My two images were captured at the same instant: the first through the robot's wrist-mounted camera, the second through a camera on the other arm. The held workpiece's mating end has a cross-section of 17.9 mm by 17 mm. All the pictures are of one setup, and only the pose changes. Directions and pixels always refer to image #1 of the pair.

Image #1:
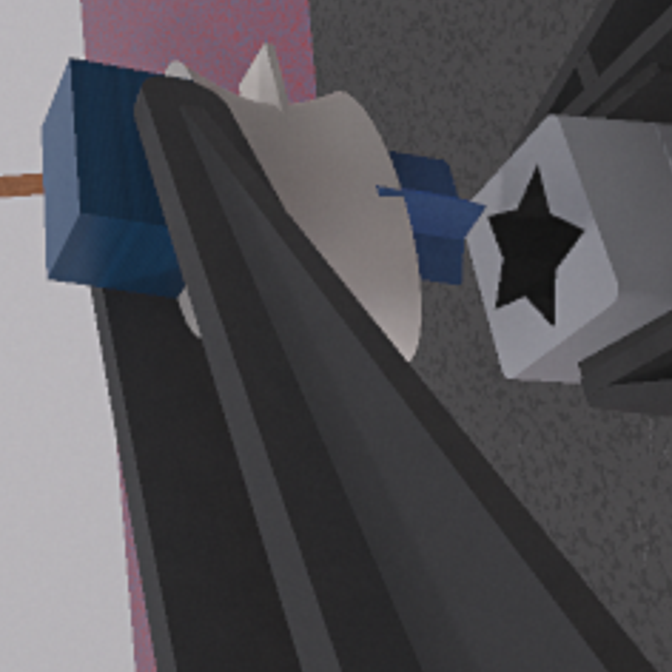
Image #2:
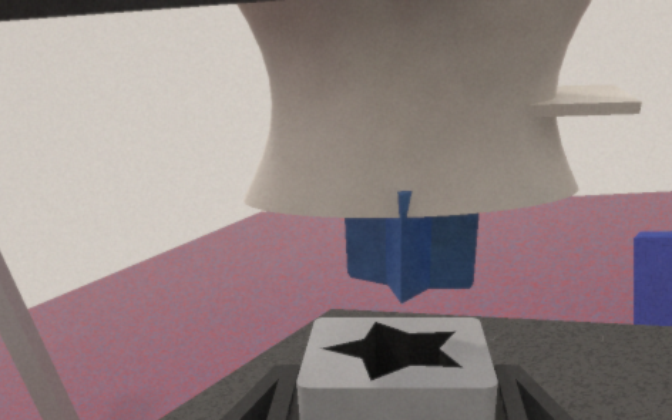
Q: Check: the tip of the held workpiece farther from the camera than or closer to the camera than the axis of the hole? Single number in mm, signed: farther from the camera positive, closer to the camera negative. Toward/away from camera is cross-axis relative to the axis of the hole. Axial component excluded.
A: 1.2
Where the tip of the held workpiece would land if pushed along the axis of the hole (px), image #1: (524, 235)

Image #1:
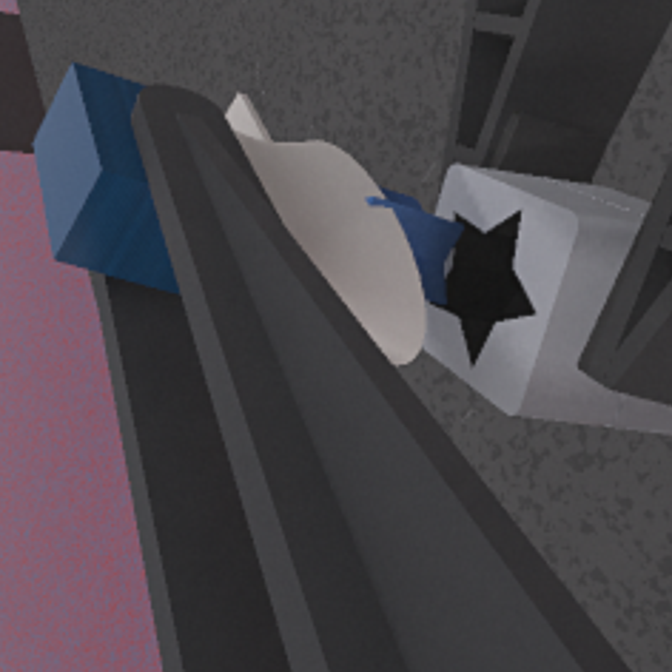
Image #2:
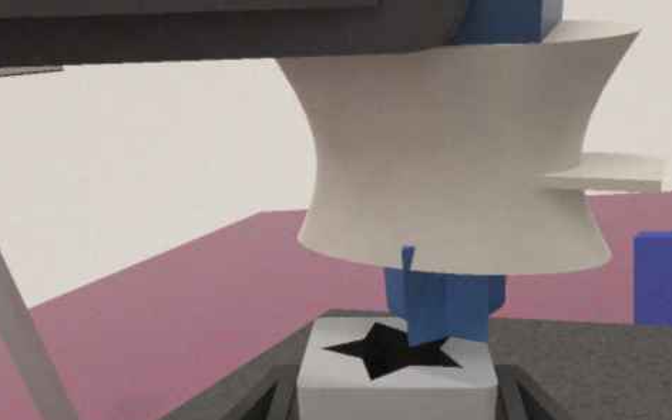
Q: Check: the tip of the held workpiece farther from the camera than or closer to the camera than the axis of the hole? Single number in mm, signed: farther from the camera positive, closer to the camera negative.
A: 7.3
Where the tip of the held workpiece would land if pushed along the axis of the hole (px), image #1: (448, 265)
